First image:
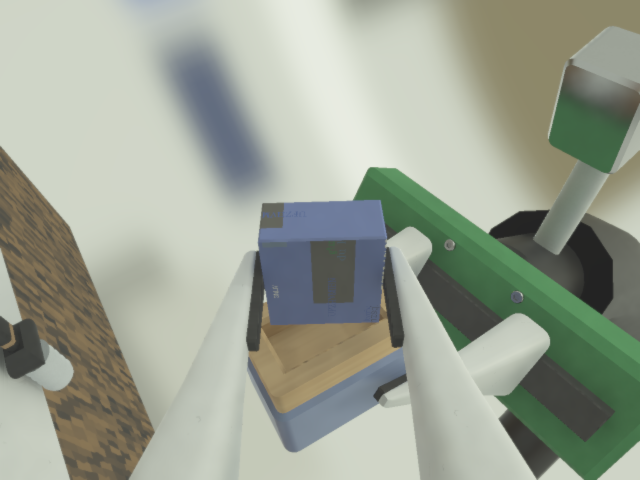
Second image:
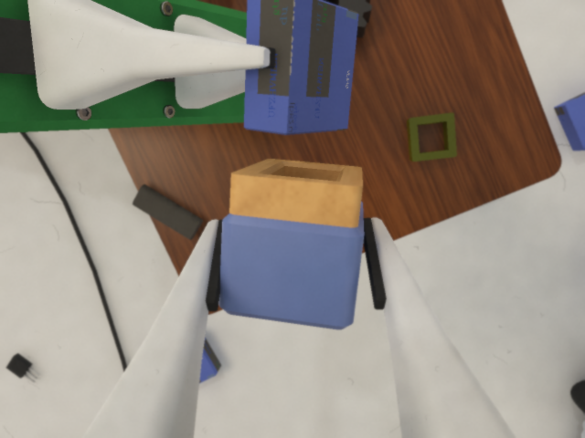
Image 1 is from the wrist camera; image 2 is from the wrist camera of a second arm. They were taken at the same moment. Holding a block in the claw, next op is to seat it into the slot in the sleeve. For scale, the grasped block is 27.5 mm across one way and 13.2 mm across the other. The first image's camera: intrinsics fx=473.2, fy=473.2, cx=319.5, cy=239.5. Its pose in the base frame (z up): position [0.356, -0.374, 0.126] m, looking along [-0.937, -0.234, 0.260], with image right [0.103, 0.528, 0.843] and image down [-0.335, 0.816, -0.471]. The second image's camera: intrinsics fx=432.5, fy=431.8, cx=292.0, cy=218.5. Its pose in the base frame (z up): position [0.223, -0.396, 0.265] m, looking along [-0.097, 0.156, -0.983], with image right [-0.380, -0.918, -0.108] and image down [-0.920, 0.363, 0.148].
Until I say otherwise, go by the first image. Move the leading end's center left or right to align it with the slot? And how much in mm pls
left, 1.3 mm
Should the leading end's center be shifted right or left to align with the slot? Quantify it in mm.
left, 1.3 mm
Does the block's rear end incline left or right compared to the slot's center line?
right
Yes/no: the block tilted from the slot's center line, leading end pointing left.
yes
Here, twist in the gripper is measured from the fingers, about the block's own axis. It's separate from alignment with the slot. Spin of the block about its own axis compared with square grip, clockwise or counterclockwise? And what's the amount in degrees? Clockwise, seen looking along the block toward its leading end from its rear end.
0 degrees
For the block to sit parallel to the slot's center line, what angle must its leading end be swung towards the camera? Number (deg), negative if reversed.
-1
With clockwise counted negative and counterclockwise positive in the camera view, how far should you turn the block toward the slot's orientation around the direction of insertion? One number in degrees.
+28°
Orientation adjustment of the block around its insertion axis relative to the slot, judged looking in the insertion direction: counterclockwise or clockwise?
counterclockwise
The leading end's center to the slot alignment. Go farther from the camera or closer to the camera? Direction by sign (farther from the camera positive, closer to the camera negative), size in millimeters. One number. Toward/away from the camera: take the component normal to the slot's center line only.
2.6
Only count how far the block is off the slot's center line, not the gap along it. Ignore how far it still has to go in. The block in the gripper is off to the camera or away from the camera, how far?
To the camera, 2.6 mm.
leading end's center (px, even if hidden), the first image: [324, 304]
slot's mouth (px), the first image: [321, 320]
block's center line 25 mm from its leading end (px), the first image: [322, 234]
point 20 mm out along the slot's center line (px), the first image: [314, 273]
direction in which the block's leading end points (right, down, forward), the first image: [0.02, 0.73, 0.68]
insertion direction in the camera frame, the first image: [0.09, 0.70, 0.70]
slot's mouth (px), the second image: [306, 169]
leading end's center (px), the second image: [298, 129]
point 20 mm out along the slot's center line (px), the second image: [313, 91]
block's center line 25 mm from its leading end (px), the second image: [305, 25]
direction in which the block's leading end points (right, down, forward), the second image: [-0.06, 0.95, 0.30]
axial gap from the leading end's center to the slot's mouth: 10.3 mm
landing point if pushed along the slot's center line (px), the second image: [295, 168]
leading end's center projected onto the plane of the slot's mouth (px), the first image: [327, 326]
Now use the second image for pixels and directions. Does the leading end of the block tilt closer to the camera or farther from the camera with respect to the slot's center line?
farther
